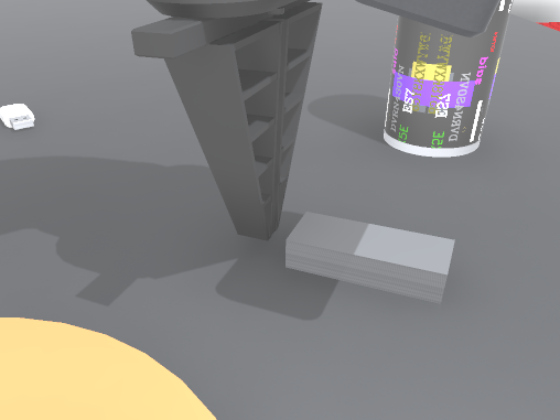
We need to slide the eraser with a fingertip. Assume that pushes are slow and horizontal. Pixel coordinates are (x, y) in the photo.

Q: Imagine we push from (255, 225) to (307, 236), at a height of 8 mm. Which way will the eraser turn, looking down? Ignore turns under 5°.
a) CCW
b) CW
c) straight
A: c
